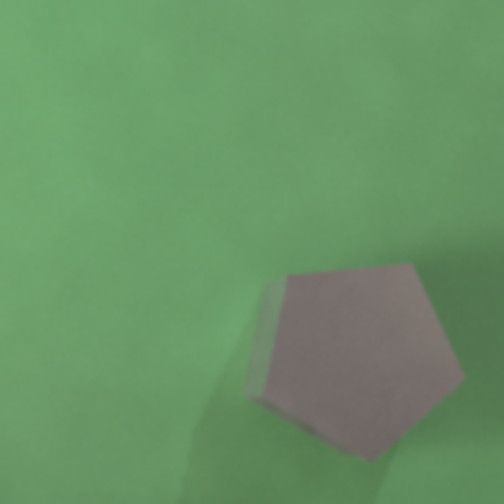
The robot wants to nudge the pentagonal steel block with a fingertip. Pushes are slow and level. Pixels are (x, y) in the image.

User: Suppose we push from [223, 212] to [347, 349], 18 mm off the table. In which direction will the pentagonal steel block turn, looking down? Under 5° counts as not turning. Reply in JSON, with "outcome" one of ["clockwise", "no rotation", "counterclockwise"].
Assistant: {"outcome": "no rotation"}
